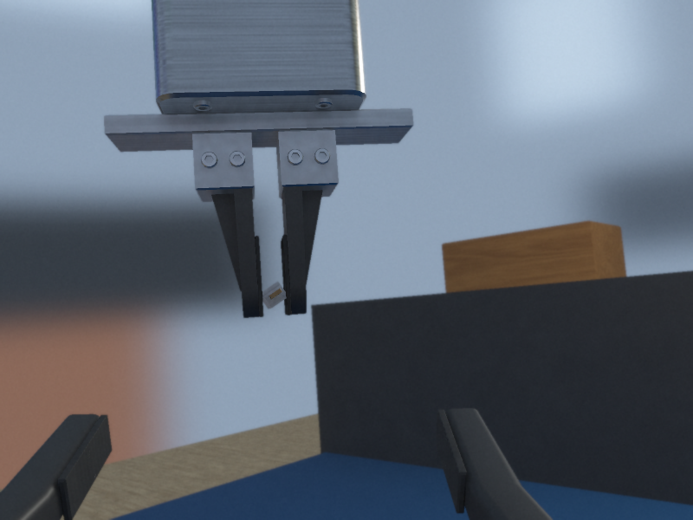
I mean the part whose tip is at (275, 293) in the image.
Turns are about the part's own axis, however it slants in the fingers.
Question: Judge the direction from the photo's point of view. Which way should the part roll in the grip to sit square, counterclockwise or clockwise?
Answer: clockwise
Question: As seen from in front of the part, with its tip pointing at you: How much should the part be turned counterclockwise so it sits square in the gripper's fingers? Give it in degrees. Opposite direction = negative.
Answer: -31
